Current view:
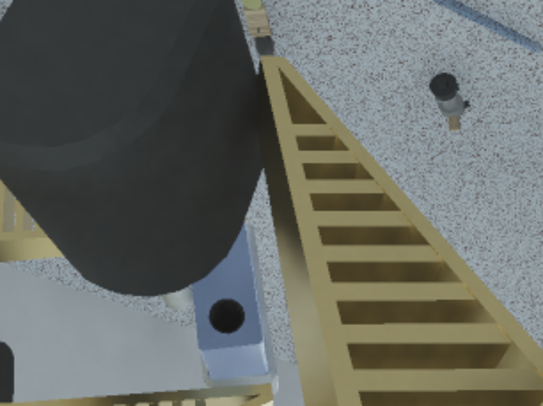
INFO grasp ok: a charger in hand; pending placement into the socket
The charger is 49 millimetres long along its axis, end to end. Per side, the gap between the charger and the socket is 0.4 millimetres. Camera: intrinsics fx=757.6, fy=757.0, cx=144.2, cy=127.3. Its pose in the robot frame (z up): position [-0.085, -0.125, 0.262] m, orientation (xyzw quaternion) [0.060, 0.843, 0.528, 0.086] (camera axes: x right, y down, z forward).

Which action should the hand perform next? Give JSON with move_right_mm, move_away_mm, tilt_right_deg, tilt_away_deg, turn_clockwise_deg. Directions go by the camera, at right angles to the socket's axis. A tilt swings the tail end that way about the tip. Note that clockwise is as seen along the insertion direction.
{"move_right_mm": 2.0, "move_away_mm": 2.7, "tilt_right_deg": 6, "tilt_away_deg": -7, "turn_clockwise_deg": -25}
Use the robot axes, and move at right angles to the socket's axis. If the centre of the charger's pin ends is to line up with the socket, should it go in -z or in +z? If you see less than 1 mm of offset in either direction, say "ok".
-z
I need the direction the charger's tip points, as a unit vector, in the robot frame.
[-0.14, 0.97, 0.18]
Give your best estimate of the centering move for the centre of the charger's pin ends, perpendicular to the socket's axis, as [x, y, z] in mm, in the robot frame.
[-1.1, 0.3, -3.1]
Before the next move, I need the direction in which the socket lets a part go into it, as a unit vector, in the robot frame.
[0.00, 0.99, 0.11]
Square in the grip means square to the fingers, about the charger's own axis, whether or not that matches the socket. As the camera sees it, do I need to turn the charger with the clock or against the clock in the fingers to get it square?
against
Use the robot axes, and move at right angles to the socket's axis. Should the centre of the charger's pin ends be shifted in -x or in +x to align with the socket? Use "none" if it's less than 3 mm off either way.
none
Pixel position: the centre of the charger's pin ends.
(201,242)
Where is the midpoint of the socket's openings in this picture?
(220,262)
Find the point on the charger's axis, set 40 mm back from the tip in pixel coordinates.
(114,77)
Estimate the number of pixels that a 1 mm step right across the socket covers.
5.8
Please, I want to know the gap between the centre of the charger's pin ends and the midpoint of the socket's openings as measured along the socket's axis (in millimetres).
15.9 mm
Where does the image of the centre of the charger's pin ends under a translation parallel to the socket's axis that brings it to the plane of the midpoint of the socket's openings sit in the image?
(212,279)
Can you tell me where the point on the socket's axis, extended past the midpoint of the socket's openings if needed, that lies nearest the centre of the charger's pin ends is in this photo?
(209,224)
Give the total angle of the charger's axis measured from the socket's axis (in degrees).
9°
